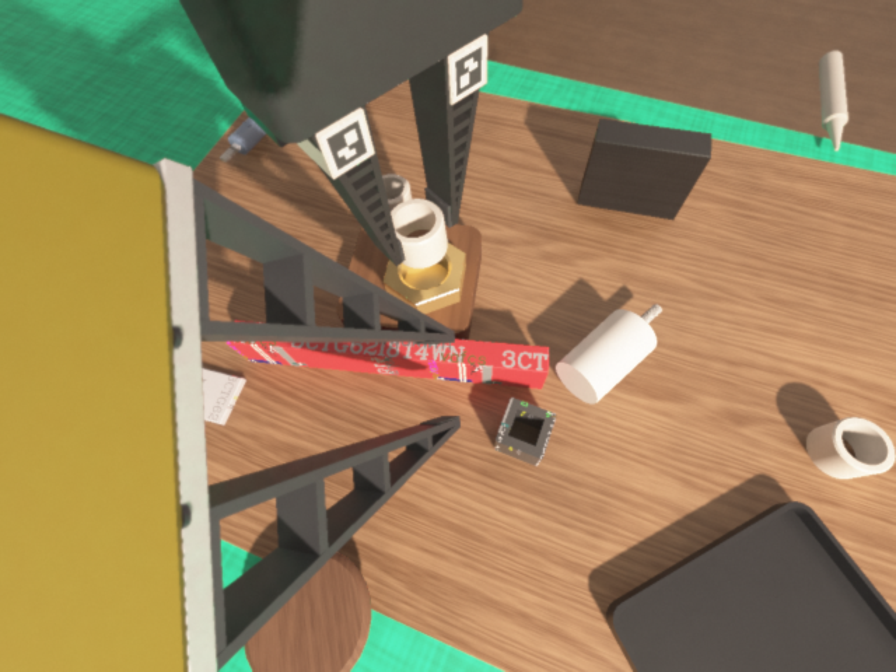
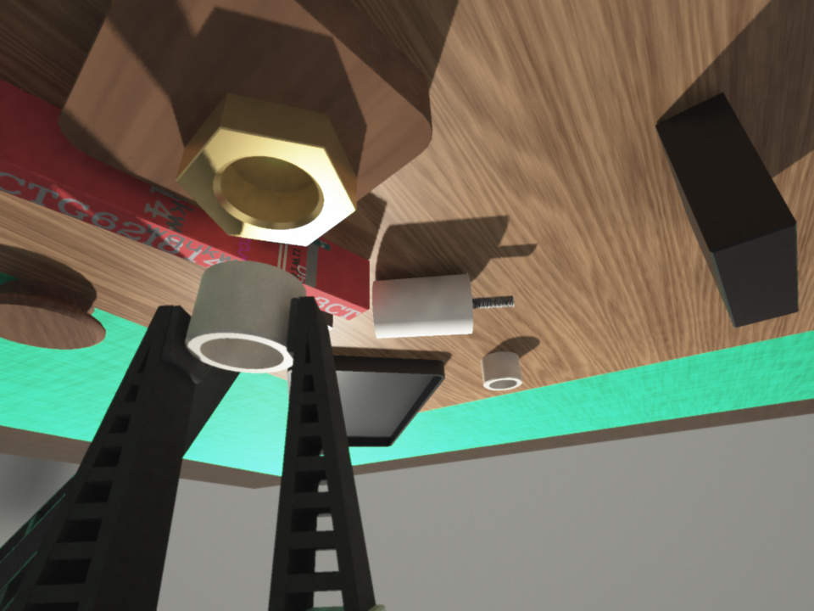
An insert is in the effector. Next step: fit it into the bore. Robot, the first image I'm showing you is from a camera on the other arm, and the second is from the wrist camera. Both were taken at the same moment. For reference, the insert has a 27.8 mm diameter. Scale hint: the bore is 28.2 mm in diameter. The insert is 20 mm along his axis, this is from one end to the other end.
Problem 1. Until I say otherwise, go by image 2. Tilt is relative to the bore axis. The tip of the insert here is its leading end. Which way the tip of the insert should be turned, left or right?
It should be turned to the left.
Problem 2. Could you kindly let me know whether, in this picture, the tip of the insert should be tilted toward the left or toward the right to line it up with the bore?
The tip should be tilted toward the left.
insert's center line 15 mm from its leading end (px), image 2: (246, 338)
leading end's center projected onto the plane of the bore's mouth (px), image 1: (426, 276)
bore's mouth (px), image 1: (424, 267)
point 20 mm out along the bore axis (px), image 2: (262, 252)
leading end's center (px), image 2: (255, 288)
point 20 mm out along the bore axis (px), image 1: (420, 245)
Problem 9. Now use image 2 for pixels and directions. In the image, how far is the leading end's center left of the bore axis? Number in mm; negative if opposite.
+0.6
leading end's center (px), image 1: (420, 245)
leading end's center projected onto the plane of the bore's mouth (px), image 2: (266, 210)
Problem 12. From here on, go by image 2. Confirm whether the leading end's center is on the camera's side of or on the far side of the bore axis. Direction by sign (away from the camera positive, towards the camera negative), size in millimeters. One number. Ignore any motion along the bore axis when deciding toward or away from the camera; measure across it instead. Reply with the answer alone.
+6.5
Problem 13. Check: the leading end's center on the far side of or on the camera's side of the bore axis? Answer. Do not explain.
far side
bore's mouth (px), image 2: (270, 196)
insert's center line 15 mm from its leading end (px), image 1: (416, 226)
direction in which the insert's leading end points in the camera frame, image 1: [0.08, 0.39, 0.92]
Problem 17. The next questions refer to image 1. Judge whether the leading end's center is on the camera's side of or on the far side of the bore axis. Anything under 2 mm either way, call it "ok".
camera's side
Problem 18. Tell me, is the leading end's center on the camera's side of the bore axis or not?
yes
